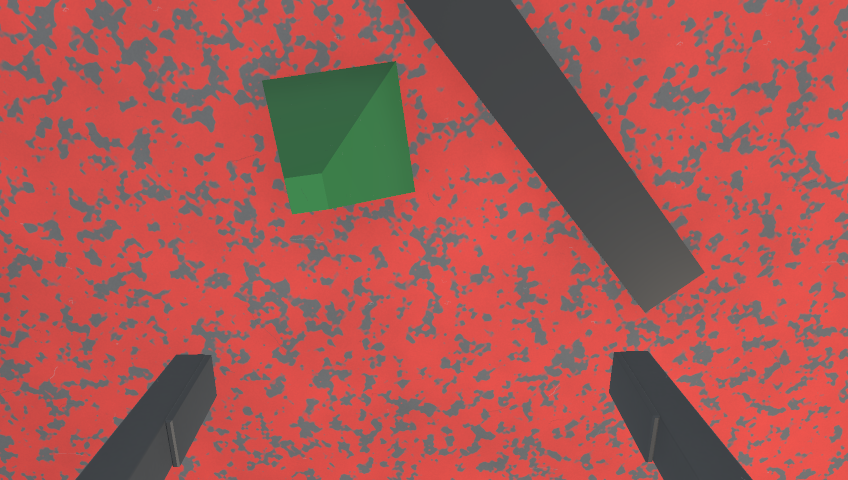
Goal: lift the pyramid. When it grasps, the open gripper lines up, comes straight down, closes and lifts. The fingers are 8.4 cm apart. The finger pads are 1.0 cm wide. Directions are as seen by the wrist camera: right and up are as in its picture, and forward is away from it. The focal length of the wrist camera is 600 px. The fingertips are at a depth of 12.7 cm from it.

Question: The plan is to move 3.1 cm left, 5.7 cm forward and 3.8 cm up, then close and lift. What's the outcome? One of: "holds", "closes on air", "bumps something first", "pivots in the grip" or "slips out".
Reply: holds

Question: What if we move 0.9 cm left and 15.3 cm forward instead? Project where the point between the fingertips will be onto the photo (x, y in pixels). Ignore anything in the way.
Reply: (400, 300)

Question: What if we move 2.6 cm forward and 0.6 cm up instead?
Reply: (415, 329)

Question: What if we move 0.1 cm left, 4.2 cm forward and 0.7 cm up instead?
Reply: (412, 317)

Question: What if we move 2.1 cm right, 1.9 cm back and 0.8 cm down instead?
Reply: (526, 442)

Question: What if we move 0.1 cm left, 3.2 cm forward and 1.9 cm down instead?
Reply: (411, 418)

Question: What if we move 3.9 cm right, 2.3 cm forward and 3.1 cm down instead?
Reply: (573, 476)

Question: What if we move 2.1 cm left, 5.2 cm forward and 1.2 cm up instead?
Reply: (347, 294)
